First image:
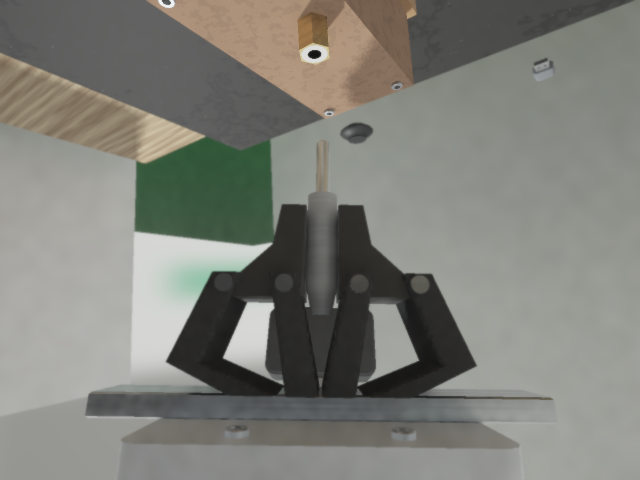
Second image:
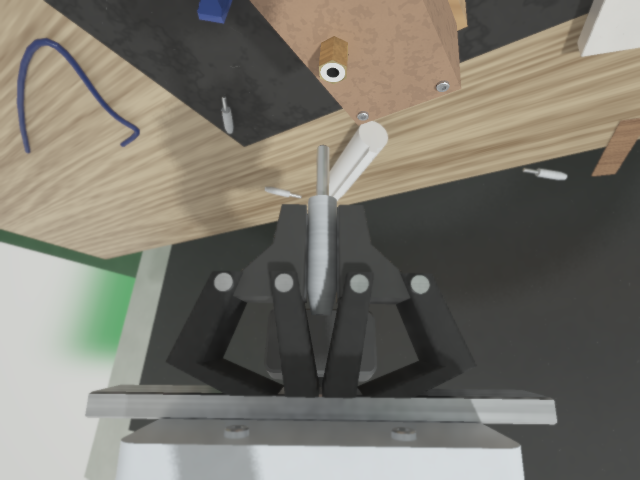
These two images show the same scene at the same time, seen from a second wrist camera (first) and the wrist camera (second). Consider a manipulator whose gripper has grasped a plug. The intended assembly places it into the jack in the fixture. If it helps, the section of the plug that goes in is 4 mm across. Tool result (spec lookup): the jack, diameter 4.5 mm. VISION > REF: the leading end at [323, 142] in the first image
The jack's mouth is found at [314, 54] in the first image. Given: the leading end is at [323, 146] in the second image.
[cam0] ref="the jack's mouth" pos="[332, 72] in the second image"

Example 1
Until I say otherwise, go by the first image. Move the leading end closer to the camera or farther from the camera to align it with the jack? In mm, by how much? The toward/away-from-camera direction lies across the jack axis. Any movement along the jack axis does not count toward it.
Farther, 0.2 mm
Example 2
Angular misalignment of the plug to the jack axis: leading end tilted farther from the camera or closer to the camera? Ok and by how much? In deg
Farther, 5.9 degrees
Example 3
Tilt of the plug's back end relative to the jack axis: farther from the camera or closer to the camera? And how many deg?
Closer, 5.9 degrees
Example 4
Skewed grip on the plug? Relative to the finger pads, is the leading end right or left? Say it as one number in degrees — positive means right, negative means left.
0.0
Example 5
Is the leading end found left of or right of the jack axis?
Right
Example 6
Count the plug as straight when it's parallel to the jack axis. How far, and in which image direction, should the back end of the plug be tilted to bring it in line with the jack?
3.6° to the right
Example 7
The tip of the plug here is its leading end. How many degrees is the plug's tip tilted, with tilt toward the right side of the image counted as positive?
3.6°
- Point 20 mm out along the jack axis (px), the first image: [317, 112]
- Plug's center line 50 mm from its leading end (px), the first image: [321, 306]
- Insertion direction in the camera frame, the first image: [-0.05, -0.99, 0.16]
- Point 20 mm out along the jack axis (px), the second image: [328, 120]
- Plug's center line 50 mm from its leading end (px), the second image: [321, 307]
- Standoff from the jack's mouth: 30.2 mm
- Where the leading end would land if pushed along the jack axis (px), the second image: [329, 72]
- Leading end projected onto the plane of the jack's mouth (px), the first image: [317, 53]
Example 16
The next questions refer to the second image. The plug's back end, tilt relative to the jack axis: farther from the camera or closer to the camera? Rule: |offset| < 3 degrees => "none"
Farther
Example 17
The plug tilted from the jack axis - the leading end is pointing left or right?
Left
